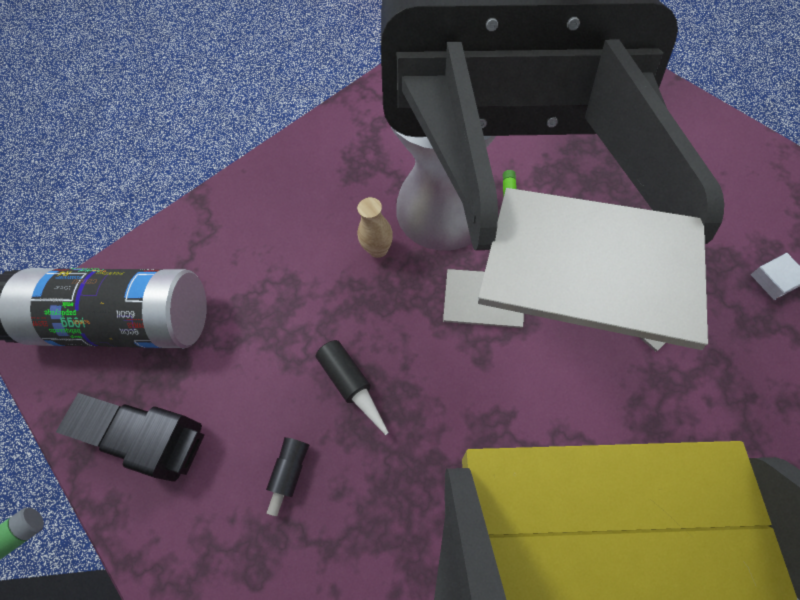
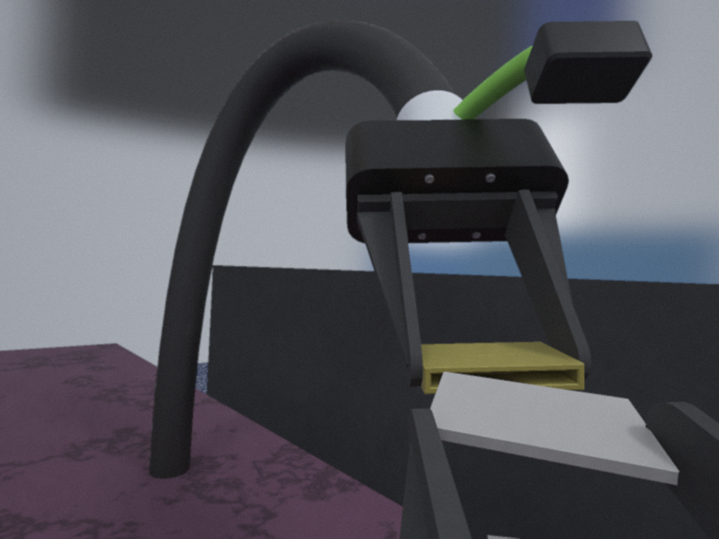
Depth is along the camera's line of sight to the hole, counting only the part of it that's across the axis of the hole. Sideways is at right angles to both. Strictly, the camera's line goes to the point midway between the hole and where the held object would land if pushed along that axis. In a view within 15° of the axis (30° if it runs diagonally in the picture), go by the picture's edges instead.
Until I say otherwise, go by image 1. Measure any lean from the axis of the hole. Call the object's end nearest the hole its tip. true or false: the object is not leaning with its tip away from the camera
true
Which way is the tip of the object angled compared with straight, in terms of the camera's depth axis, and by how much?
Toward the camera, 10.1°
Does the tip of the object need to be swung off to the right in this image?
Yes.
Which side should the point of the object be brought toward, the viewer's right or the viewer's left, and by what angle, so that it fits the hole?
The viewer's right, 15.4°
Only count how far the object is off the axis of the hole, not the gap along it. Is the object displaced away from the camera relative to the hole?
No
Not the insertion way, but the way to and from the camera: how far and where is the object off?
5 mm too close to the camera
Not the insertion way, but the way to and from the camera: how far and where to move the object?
5 mm farther from the camera
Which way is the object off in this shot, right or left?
It's off to the right.
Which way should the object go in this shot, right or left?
It should go left.
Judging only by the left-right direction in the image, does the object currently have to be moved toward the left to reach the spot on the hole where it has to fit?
Yes
